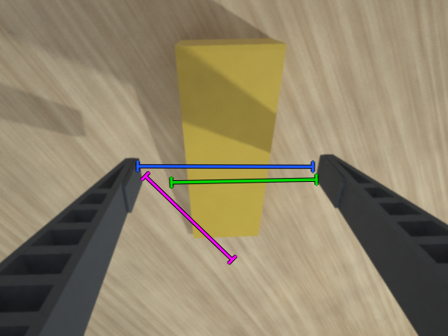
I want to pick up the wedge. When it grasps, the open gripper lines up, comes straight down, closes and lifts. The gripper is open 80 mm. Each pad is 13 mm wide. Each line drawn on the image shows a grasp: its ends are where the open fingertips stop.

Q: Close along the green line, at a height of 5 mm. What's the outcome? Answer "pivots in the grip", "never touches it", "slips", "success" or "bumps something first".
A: success
